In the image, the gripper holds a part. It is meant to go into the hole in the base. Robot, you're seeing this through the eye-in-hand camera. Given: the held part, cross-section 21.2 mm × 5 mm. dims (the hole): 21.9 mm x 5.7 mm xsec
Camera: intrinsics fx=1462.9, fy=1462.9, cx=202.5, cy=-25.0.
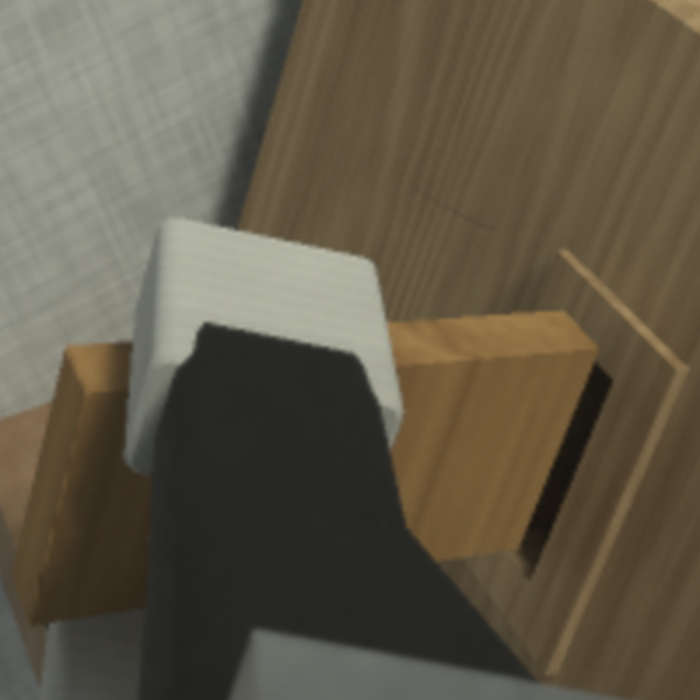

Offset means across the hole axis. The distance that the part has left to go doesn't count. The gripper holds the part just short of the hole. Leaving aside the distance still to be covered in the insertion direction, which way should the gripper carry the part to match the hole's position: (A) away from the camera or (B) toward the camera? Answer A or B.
A
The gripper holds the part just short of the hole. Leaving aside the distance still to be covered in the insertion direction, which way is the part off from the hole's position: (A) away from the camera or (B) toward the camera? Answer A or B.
B
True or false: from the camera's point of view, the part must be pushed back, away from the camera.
True
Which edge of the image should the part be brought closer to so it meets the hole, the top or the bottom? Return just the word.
bottom
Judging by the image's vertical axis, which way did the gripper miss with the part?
Up
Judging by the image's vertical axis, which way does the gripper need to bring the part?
Down
